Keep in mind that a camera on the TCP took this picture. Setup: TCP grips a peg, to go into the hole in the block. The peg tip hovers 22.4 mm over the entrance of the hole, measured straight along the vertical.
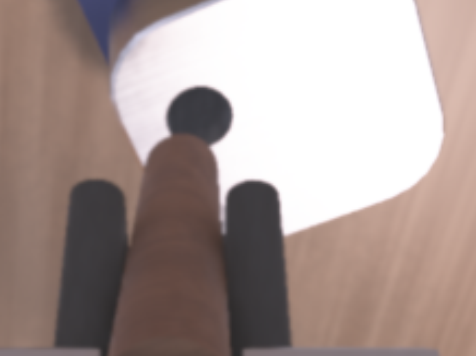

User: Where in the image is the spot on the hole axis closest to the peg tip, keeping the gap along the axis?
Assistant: x=215, y=195
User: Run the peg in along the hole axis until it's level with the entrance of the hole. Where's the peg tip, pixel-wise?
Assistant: x=169, y=94
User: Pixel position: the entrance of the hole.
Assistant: x=199, y=117
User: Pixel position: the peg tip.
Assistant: x=181, y=170
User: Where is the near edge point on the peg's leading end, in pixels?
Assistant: x=175, y=134
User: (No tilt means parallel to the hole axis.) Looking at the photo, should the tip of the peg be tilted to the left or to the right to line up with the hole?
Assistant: To the left.
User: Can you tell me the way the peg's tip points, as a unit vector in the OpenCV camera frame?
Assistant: [0.01, -0.41, 0.91]
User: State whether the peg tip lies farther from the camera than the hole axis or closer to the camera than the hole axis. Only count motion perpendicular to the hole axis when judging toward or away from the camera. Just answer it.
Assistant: Closer
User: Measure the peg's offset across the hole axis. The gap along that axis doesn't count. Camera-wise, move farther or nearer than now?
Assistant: Farther
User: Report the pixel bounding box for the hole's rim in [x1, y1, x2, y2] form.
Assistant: [165, 85, 234, 148]
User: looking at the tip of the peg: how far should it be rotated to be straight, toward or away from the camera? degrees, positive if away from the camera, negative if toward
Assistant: -13°
